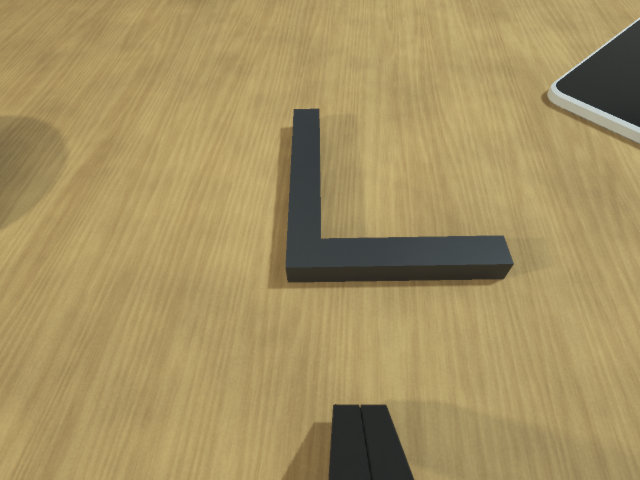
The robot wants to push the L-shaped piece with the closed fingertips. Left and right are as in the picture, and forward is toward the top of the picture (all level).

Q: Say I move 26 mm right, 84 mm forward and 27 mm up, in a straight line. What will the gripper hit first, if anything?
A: Nothing

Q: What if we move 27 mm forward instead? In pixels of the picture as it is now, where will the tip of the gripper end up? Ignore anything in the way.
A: (355, 341)

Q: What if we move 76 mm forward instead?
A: (349, 235)

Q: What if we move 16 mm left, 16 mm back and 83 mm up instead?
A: (282, 403)
